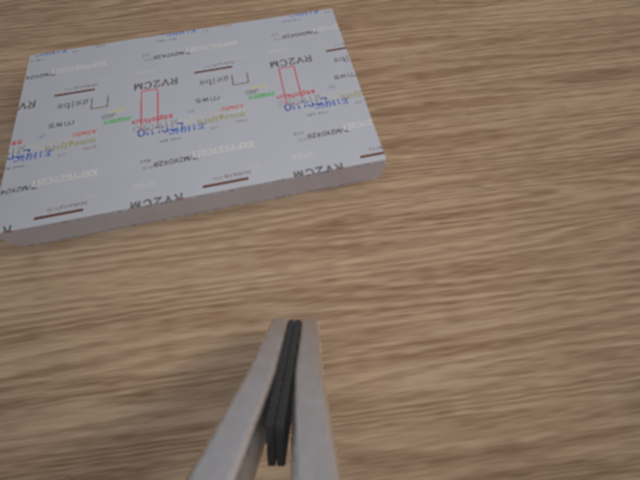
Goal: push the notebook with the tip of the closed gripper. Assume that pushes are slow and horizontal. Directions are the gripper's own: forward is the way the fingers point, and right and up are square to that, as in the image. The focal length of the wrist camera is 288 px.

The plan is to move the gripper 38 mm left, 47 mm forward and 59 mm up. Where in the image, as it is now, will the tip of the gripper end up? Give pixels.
(217, 148)

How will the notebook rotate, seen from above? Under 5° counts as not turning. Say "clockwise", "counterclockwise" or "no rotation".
no rotation
